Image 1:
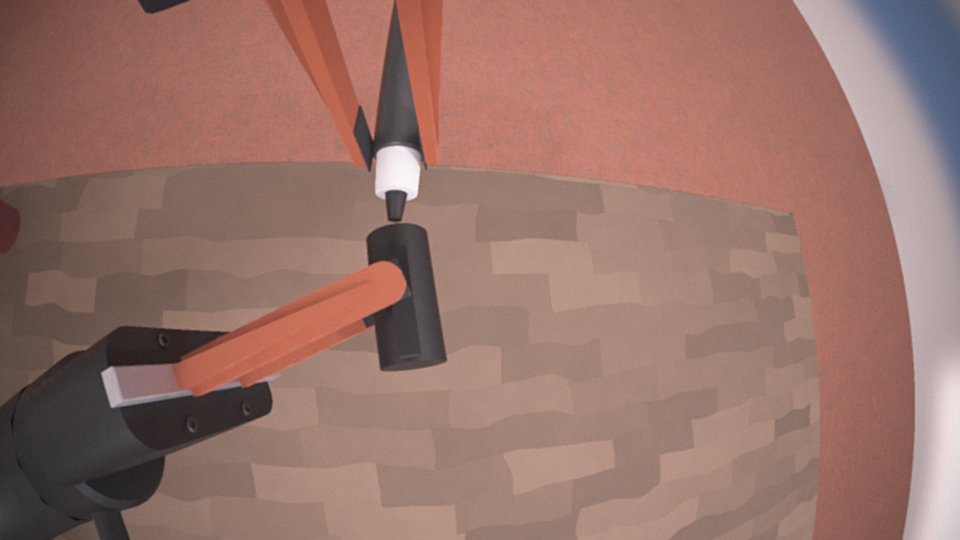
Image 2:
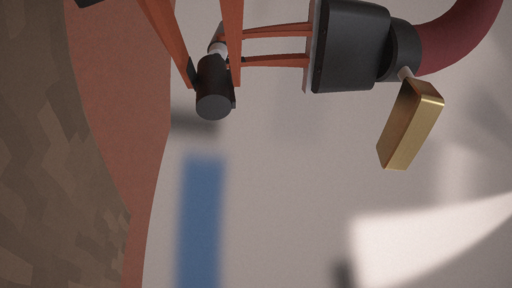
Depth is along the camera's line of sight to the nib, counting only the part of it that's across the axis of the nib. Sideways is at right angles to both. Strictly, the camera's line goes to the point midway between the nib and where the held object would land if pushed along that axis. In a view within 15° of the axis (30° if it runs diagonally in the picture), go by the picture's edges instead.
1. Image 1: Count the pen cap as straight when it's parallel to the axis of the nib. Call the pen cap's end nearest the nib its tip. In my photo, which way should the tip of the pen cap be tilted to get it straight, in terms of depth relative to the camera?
Toward the camera

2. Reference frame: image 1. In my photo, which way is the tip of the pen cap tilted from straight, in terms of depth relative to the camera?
Away from the camera

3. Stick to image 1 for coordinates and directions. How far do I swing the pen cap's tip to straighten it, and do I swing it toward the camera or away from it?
10°, toward the camera

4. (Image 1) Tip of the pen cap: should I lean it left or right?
Right.

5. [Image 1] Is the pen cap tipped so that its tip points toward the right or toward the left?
Its tip points toward the left.

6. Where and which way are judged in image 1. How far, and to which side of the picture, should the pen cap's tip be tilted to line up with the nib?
8° to the right

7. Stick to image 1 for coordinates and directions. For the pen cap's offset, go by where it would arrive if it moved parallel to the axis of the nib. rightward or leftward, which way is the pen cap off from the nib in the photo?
rightward

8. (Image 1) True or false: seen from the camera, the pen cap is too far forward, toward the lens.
False

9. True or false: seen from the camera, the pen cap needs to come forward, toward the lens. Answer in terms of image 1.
True

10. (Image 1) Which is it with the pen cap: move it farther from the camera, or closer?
Move it closer to the camera, 1.5 mm.
